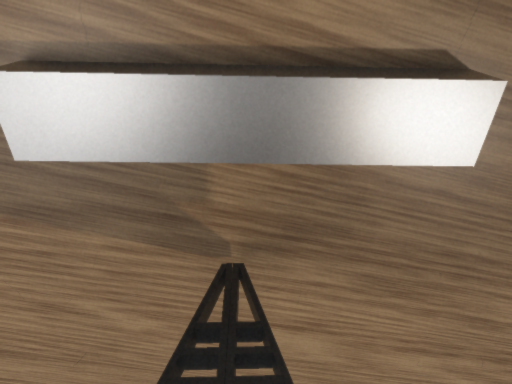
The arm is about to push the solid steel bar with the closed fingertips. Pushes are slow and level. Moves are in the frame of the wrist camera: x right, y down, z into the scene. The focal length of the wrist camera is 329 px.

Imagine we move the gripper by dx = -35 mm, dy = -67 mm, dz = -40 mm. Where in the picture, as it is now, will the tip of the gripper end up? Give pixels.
[77, 29]

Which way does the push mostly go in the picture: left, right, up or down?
up

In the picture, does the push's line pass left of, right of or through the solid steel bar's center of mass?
Left of it

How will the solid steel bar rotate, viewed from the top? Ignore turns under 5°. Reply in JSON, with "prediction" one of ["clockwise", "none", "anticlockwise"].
{"prediction": "clockwise"}
